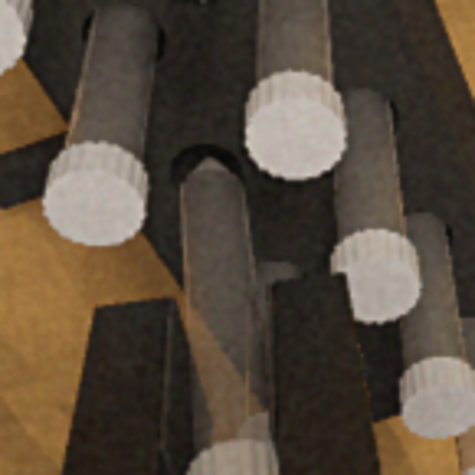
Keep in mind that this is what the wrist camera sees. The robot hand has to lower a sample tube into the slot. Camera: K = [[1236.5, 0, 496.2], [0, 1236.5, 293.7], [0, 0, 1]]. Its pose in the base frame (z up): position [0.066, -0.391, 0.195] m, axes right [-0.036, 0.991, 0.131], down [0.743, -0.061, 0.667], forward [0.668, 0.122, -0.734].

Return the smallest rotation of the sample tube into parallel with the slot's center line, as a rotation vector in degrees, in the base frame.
[5, 3, 0]
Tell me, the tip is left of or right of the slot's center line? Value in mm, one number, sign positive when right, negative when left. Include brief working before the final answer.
Tip at (209, 164), slot at (207, 174)
Gap along the axis ≈ 4.0 mm
Pushed straight in, it lands at (210, 149)
Its miss has a component of 1.8 px right
Scale that way ≈ 6.49 px/mm
Offset = 1.8 / 6.49 = 0.3 mm
Answer: 0.3
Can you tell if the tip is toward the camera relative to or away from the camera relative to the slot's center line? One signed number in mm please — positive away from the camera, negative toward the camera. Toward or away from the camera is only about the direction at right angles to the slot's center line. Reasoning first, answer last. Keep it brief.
Tip at (209, 164), slot at (207, 174)
Gap along the axis ≈ 4.0 mm
Pushed straight in, it lands at (210, 149)
Its miss has a component of 24.8 px toward the camera
Scale that way ≈ 5.13 px/mm
Offset = 24.8 / 5.13 = 4.8 mm
Answer: -4.8
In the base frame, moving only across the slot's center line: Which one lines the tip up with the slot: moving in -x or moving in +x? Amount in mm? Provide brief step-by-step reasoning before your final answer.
Move right ≈ -0.3 mm, along [0.17, 0.99, 0.00]
Move away from the camera ≈ 4.8 mm, along [0.99, -0.17, 0.00]
x: -0.3 × 0.17 + 4.8 × 0.99 = 4.7 mm
Answer: +x, 4.7 mm
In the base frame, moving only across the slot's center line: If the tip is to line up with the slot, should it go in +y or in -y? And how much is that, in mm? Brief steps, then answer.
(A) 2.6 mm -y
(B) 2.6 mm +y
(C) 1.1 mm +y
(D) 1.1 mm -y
Move right ≈ -0.3 mm, along [0.17, 0.99, 0.00]
Move away from the camera ≈ 4.8 mm, along [0.99, -0.17, 0.00]
y: -0.3 × 0.99 + 4.8 × -0.17 = -1.1 mm
Answer: D
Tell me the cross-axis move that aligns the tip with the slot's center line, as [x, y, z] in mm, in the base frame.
[4.7, -1.1, 0.0]
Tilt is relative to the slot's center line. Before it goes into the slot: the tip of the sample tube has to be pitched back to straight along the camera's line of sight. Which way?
Toward the lens
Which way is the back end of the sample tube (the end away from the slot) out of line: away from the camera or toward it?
Toward it
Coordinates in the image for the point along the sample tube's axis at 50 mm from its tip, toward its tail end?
(229, 380)
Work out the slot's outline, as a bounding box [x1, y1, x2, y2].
[169, 143, 244, 203]
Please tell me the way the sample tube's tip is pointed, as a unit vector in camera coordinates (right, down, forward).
[-0.23, -0.62, 0.75]
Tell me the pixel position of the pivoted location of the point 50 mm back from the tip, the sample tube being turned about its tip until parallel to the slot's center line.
(193, 399)
